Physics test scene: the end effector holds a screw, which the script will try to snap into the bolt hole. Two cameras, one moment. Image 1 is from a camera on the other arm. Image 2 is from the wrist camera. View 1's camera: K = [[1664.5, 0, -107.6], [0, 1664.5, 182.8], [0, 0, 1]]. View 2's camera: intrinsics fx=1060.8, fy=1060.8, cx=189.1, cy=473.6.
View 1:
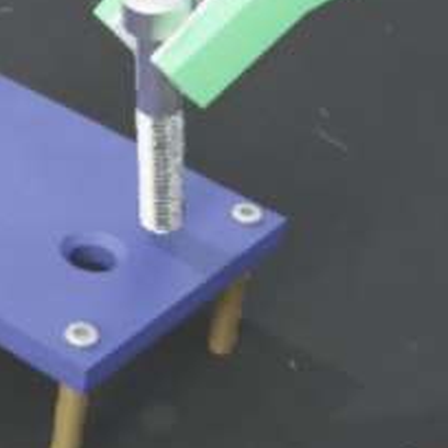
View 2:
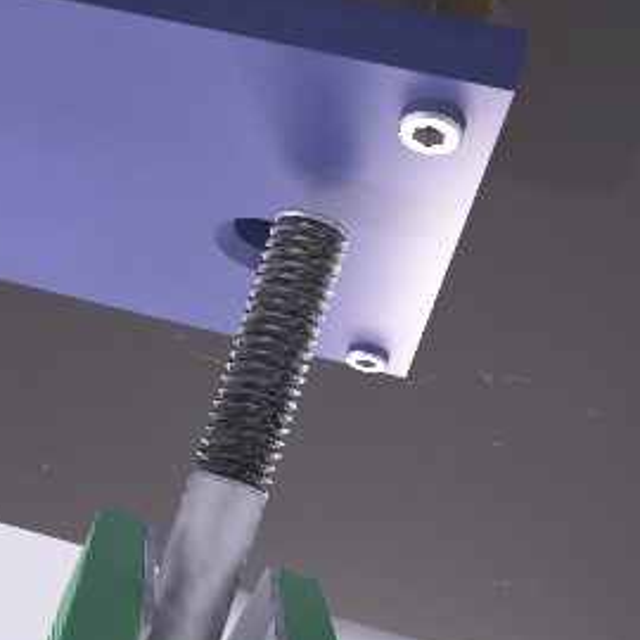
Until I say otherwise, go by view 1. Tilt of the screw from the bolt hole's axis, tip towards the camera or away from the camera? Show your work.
If it were straight, the screw would be seen about 54° from end-on
It's seen about 48° from end-on
Its tail end leans 54 - 48 = 6° towards the camera, so its tip points away from the camera
Answer: Away

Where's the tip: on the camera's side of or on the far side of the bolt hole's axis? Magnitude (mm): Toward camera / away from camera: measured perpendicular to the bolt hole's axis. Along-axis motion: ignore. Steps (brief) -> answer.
View 1: tip at (162, 219), bolt hole at (93, 251)
View 2: tip at (313, 225), bolt hole at (267, 248)
Let g be the gap along the axis, d the offset away from view 1's camera, and s the offset to the right in view 1
s ≈ 11.5 mm
In view 1 it looks 7.6 mm out along the axis: 0.8 g + 0.6 d - 0.01 s = 7.6
In view 2 it looks -3.3 mm out along the axis: 0.89 g - 0.36 d - 0.29 s = -3.3
Solving: g = 3.4 mm, d = 8.3 mm
Answer: 8.3 mm to the far side

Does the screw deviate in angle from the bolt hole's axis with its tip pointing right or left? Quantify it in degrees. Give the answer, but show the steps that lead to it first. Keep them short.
Tip at (162, 219)
30 mm back along its center line: (159, 90)
If it were straight, that would be at (184, 80)
The difference has a component of 23.8 px left
At about 5.83 px/mm, that's 23.8 / 5.83 = 4.1 mm
Its tail end leans asin(4.1 / 30) = 8° that way, so its tip points right
Answer: 8° right

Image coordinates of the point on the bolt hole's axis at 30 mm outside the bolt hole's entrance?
(112, 113)

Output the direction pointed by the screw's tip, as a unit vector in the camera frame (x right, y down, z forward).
[0.12, 0.75, 0.64]

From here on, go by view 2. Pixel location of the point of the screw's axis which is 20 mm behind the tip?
(250, 417)

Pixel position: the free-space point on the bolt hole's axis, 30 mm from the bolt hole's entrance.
(193, 500)

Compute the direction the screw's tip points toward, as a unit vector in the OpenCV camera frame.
[0.31, -0.95, 0.07]

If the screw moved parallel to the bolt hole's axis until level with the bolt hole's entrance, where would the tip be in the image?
(321, 196)

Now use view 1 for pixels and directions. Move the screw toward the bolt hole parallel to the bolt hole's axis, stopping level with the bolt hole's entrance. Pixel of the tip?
(160, 233)
